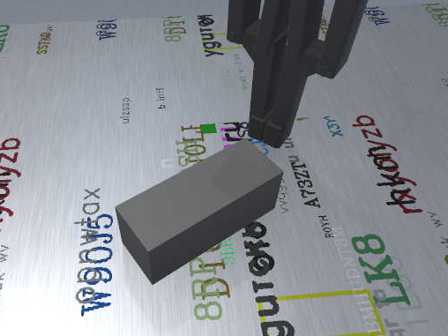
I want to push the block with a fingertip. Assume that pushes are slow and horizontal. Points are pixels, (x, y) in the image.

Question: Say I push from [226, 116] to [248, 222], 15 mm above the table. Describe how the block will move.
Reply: It slides, and turns clockwise by about 60° (seen from above).
